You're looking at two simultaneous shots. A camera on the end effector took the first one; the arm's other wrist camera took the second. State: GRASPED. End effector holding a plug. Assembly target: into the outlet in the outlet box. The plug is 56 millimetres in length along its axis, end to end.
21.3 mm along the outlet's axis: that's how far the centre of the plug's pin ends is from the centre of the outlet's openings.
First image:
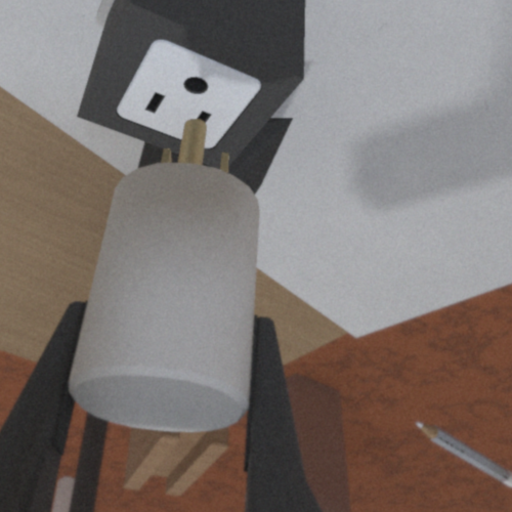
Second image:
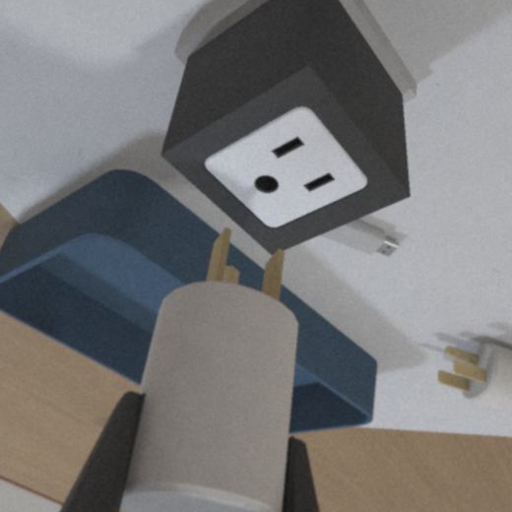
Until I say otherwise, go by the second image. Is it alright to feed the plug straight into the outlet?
Not yet. Roll the plug 25 deg clockwise, as seen from its back end. Shift the plug 8.3 mm right and 6.9 mm towards the camera. Then guide it straight in.
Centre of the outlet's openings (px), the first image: x=186, y=100
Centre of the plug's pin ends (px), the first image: x=196, y=143
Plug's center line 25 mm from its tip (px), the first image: x=182, y=241
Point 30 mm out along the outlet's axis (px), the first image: x=169, y=199
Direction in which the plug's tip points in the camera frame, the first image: [0.07, -0.78, 0.63]
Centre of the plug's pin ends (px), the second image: x=239, y=257
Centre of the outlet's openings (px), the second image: x=286, y=174
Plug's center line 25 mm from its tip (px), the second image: x=223, y=355
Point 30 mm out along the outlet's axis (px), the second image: x=276, y=274
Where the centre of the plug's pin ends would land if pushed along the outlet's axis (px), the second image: x=249, y=190
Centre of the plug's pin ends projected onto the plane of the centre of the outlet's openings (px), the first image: x=206, y=73

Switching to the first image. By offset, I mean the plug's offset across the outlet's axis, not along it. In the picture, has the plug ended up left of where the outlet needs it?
No

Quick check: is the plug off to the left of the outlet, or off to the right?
It's off to the right.
